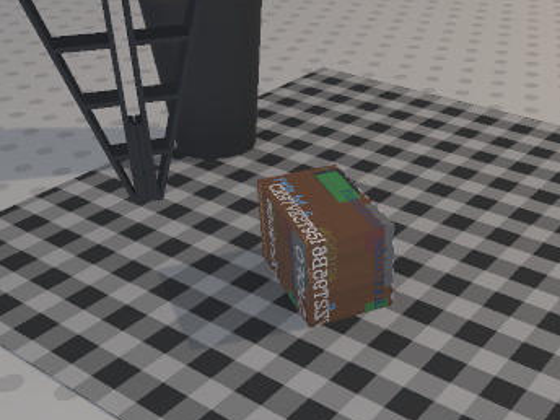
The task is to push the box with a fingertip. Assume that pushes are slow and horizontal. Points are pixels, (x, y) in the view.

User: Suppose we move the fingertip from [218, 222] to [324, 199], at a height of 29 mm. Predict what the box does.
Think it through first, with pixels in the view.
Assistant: In the view, it goes mostly right.
The center of mass is at [323, 241]. Projected to the push's height, it's at [322, 224].
The push's line passes above the center of mass.
Pushing right, above the center of mass, turns it clockwise.
Answer: It slides, and turns clockwise by about 45° (seen from above).
